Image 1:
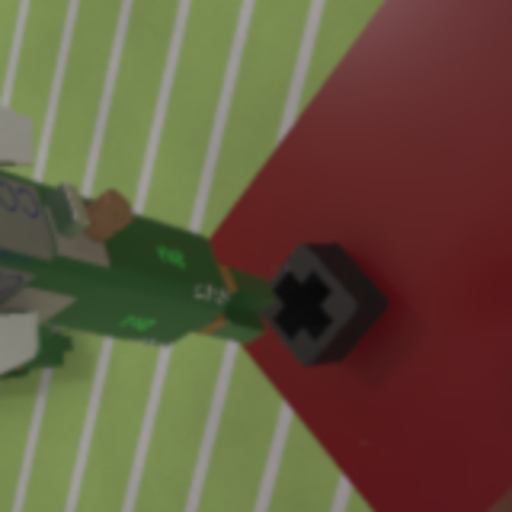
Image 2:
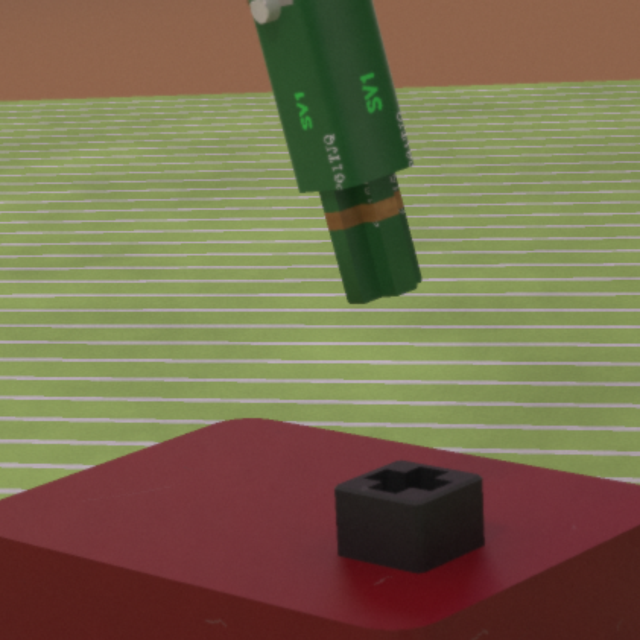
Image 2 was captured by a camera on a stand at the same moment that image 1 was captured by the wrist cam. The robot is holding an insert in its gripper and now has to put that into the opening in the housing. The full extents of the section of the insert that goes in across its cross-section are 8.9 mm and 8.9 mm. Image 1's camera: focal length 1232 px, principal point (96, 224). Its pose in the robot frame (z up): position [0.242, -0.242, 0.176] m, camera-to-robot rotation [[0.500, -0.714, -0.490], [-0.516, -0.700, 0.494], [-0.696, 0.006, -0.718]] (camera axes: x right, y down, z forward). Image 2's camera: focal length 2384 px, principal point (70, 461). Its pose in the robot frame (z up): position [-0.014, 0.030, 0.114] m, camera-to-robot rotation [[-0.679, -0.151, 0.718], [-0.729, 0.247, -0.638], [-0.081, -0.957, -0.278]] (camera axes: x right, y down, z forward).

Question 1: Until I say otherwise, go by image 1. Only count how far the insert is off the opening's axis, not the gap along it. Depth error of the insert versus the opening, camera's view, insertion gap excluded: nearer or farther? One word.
nearer
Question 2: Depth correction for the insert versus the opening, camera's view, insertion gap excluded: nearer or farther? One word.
farther
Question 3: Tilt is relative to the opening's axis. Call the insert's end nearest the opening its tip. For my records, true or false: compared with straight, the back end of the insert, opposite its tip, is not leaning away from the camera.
True
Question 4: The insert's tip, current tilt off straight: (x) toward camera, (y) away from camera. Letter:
y
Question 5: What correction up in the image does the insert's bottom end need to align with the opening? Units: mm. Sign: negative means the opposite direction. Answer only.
-0.4
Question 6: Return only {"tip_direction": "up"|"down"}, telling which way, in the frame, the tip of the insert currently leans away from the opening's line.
{"tip_direction": "down"}
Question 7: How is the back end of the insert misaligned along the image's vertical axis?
Tilted up
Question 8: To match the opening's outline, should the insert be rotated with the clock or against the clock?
against
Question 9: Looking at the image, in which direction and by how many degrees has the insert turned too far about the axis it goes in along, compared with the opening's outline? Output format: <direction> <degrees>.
clockwise 14.7
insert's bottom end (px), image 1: (245, 307)
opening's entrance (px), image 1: (302, 305)
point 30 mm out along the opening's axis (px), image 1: (163, 318)
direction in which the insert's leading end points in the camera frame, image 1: [0.63, 0.19, 0.75]
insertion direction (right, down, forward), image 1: [0.70, -0.01, 0.72]
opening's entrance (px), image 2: (408, 479)
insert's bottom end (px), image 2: (385, 293)
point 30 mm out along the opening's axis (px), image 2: (397, 231)
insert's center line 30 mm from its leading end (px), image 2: (322, 47)
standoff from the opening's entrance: 21.5 mm
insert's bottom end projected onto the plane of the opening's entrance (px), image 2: (393, 465)
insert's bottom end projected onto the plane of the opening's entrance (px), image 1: (339, 298)
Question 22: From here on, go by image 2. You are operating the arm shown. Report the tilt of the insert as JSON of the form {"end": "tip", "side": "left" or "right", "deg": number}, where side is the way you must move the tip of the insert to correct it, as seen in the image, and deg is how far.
{"end": "tip", "side": "left", "deg": 11.6}
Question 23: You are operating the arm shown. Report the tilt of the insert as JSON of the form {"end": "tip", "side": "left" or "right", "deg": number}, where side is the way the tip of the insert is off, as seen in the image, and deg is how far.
{"end": "tip", "side": "right", "deg": 11.6}
